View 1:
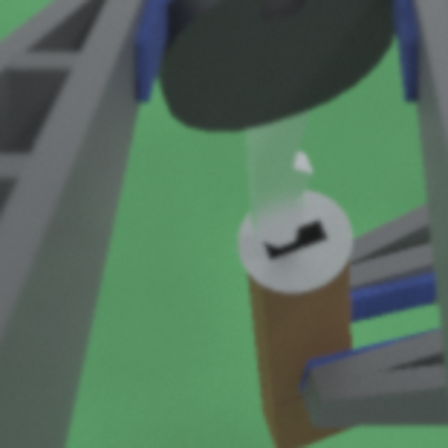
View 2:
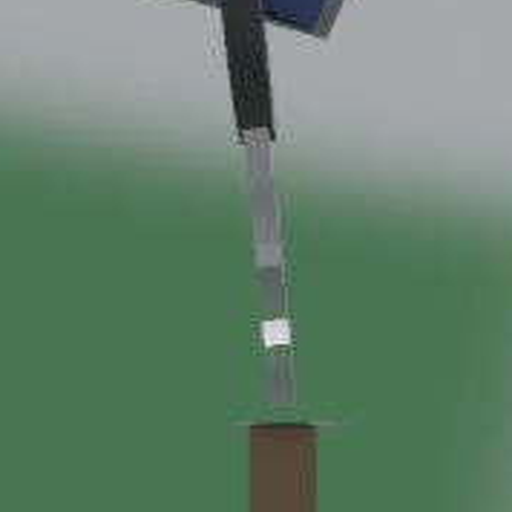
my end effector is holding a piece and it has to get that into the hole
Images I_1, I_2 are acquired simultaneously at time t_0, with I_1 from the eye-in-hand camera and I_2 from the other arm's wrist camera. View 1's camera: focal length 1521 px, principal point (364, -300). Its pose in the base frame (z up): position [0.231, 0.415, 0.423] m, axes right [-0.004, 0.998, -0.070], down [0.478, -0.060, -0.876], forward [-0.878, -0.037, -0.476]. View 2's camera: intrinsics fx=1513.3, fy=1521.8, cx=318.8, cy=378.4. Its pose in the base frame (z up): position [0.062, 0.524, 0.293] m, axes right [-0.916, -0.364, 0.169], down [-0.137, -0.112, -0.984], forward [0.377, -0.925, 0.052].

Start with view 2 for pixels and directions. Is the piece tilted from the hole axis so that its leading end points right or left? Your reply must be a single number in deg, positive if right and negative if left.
6

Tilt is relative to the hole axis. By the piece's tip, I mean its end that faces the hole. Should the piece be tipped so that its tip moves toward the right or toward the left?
Its tip should move toward the left.

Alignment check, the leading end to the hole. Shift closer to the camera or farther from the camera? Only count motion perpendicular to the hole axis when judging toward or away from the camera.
closer

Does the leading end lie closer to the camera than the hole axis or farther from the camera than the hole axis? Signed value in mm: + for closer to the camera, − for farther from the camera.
-1

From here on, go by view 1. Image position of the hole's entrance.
(295, 239)

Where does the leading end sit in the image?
(282, 234)

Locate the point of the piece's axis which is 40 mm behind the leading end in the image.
(276, 8)

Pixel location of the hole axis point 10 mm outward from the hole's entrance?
(291, 183)

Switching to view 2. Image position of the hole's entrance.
(284, 425)

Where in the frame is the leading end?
(284, 405)

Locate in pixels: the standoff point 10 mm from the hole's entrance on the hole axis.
(284, 314)

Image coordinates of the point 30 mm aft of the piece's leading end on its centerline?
(251, 81)

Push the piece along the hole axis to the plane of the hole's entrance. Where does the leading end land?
(284, 425)

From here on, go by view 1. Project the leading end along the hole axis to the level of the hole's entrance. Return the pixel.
(283, 244)

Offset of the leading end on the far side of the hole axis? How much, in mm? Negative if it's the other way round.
0

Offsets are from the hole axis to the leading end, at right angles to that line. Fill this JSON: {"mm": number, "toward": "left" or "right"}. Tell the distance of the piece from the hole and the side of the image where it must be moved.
{"mm": 1, "toward": "right"}

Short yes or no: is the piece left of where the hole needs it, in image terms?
Yes
